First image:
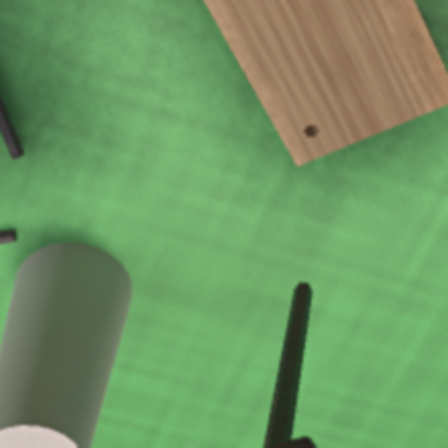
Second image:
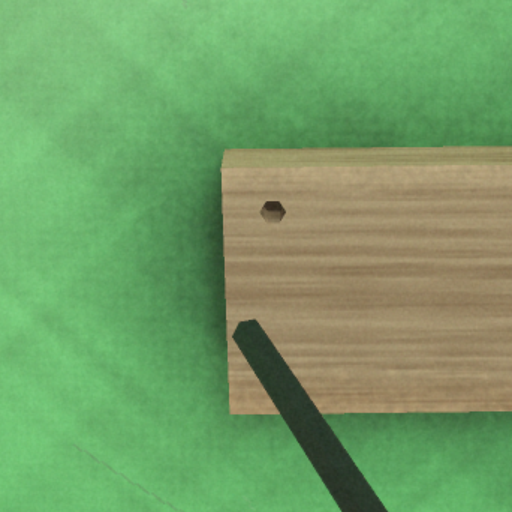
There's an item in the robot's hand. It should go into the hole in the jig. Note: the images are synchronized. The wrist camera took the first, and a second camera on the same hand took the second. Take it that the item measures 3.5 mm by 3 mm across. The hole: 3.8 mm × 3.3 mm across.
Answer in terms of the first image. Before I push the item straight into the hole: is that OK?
No. Tilt the item's tail end 6 degrees right and 20 degrees away from the camera, pivoting on its tip. Shift the item 5.0 mm right and 3.1 mm towards the camera. Then guide it straight in.
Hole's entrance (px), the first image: [311, 131]
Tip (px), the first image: [303, 289]
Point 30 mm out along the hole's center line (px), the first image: [322, 219]
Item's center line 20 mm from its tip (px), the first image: [294, 345]
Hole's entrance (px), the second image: [272, 212]
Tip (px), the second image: [247, 332]
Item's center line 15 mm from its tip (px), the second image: [298, 409]
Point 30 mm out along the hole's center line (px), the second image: [265, 314]
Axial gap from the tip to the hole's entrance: 44.3 mm
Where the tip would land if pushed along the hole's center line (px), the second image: [262, 174]
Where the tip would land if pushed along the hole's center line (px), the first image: [290, 145]
